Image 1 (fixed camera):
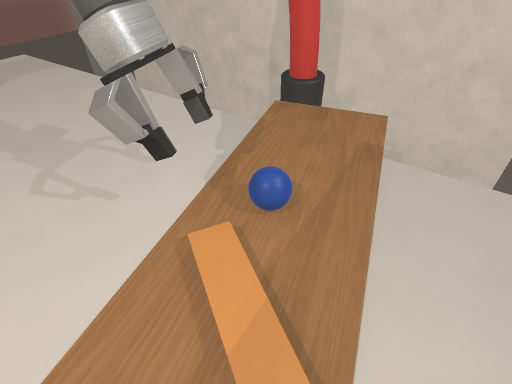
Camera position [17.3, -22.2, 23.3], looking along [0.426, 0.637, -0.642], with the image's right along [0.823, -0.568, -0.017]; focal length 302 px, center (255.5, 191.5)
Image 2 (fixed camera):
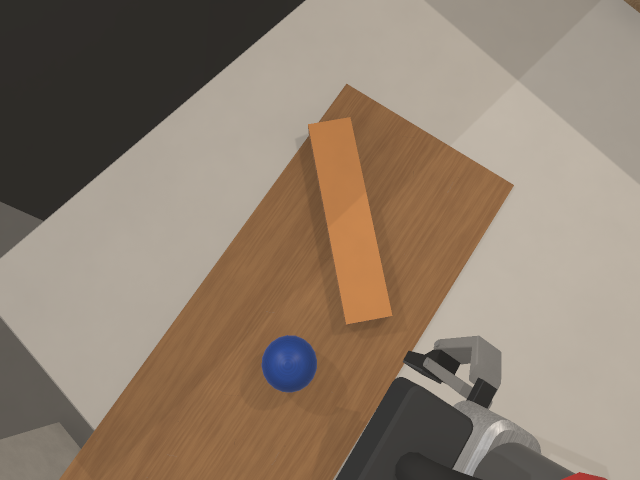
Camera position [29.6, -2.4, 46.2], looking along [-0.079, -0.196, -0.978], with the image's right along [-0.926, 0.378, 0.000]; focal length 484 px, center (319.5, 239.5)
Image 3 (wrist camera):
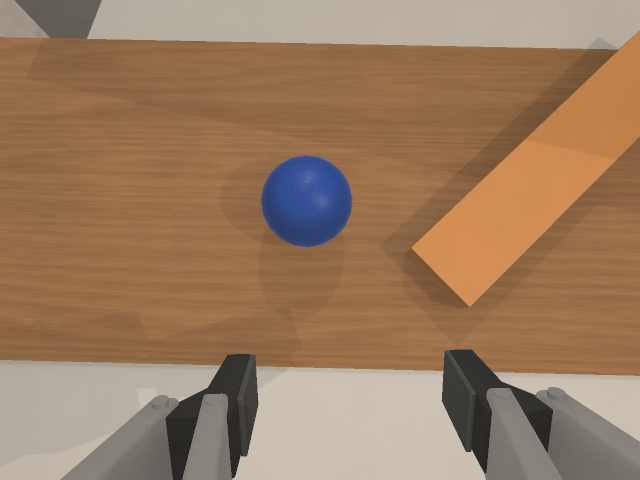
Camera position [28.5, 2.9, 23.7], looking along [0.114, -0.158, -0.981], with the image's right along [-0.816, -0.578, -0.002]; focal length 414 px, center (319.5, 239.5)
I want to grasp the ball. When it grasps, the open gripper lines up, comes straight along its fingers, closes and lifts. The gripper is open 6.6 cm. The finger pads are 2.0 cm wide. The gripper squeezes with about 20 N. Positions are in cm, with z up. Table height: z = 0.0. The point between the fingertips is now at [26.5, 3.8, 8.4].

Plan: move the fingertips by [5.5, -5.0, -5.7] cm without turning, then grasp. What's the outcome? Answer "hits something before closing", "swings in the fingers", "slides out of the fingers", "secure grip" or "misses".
secure grip

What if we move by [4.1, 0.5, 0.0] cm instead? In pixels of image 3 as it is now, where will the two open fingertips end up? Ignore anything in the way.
[157, 324] and [338, 320]

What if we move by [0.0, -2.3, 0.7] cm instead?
[294, 325] and [484, 321]
